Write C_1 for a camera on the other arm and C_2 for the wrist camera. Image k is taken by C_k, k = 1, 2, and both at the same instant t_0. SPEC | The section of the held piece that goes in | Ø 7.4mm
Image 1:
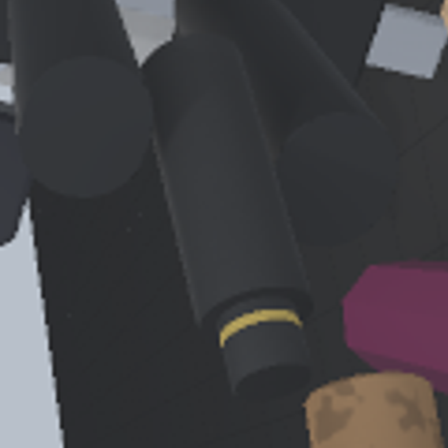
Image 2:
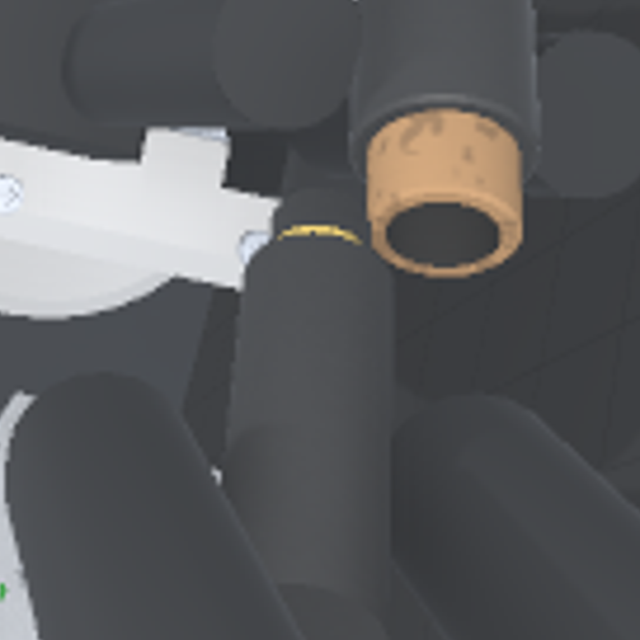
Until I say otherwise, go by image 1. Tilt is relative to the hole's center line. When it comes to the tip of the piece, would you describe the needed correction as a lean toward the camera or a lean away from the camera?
Away
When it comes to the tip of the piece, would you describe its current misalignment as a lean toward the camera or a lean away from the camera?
Toward
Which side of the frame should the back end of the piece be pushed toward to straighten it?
Right
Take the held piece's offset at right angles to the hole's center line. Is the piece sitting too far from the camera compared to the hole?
No
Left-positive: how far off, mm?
8 mm
